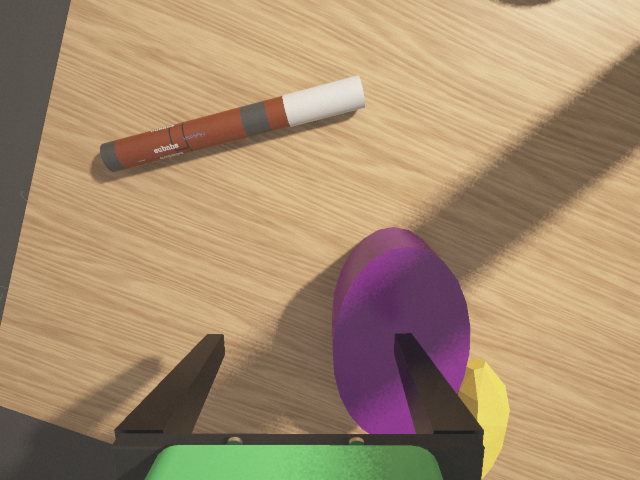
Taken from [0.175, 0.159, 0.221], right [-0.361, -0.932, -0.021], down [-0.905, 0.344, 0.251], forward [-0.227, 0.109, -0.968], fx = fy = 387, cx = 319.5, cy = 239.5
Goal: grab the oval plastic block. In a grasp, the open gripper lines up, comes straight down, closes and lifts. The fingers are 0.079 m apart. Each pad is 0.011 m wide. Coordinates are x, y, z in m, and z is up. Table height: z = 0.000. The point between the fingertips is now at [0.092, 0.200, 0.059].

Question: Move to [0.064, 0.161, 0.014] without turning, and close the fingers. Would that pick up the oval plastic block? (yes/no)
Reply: yes

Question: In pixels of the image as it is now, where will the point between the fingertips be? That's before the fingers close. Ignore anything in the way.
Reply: [393, 323]

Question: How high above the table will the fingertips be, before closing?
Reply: 0.014 m

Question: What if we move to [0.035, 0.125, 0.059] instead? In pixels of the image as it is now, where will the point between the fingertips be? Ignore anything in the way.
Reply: [499, 394]

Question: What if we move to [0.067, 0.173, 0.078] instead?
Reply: [389, 396]
